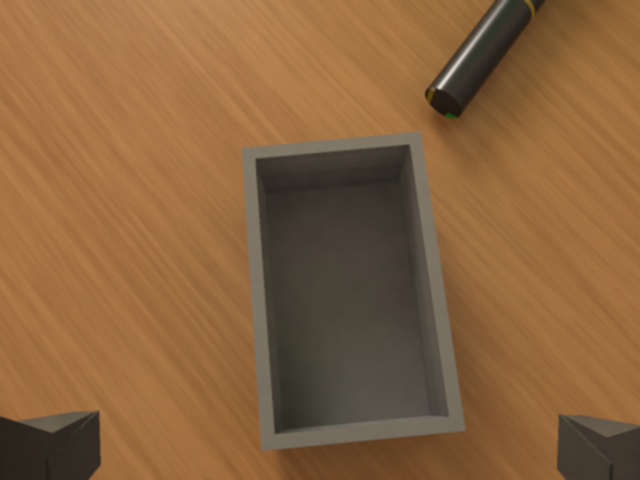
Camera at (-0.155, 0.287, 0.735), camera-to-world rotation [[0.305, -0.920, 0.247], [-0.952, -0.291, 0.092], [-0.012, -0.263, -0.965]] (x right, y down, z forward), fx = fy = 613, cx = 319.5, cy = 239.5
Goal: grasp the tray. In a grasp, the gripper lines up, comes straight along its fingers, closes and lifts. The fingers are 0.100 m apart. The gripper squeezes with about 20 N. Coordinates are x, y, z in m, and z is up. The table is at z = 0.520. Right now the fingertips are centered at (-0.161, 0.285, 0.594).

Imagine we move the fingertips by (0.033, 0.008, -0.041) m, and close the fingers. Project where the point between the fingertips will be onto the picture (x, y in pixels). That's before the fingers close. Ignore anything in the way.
(335, 313)

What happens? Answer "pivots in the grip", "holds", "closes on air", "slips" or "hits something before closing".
holds
